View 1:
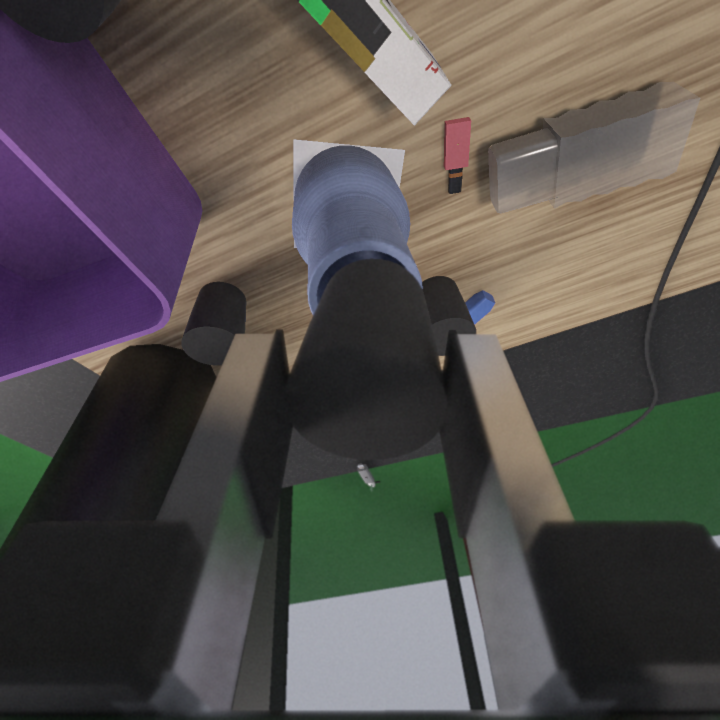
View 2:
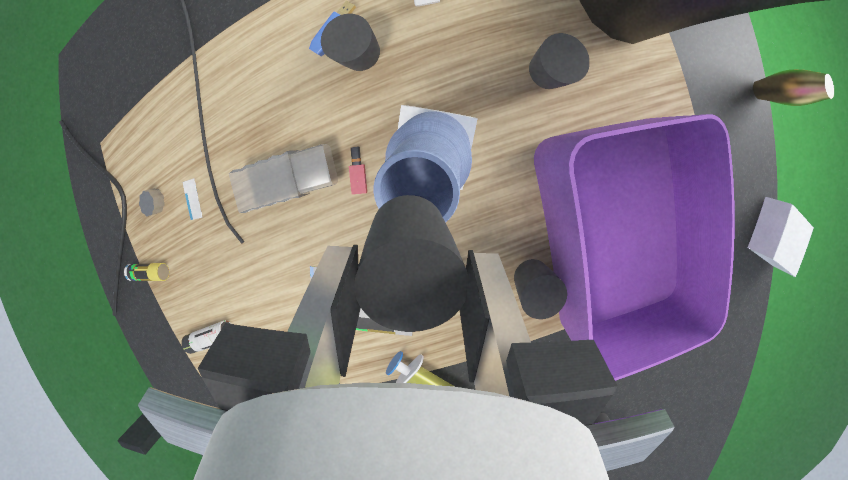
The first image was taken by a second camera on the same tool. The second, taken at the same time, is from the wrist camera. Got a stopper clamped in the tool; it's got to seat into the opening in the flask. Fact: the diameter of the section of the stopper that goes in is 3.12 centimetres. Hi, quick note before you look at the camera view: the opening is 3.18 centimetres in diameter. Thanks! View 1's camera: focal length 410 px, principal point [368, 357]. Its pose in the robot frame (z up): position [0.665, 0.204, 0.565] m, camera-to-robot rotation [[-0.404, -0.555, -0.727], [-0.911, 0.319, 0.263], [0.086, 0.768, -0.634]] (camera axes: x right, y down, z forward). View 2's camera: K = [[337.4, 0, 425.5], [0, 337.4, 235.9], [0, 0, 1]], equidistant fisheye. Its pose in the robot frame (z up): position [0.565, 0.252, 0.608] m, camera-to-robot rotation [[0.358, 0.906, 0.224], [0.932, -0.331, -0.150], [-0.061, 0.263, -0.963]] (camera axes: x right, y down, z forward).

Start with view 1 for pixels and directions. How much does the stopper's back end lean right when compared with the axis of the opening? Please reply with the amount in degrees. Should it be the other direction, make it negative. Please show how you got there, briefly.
Leading end at [374, 305]
30 mm back along its center line: [367, 378]
If it were straight, that would be at [390, 377]
The difference has a component of 22.5 px left
At about 4.54 px/mm, that's 22.5 / 4.54 = 5.0 mm
Its back end leans asin(5.0 / 30) = 10° that way, so its leading end points right
Answer: -10
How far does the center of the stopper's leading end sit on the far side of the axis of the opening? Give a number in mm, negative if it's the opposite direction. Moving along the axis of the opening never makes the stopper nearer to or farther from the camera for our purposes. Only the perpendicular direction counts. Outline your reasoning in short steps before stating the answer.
View 1: leading end at [374, 305], opening at [365, 296]
View 2: leading end at [408, 229], opening at [415, 193]
Let g be the gap along the axis, d the offset away from view 1's camera, and s the offset to the right in view 1
s ≈ 1.8 mm
In view 1 it looks 2.9 mm out along the axis: 0.51 g + 0.86 d - 0.01 s = 2.9
In view 2 it looks 14.1 mm out along the axis: 0.35 g - 0.83 d + 0.43 s = 14.1
Solving: g = 19.2 mm, d = -8.0 mm
Answer: -8.0
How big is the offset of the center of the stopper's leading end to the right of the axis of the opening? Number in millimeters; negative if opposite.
1.8
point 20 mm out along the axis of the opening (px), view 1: [373, 331]
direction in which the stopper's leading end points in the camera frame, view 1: [0.06, -0.63, 0.78]
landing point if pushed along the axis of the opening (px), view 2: [414, 210]
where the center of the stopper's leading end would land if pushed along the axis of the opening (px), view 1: [366, 273]
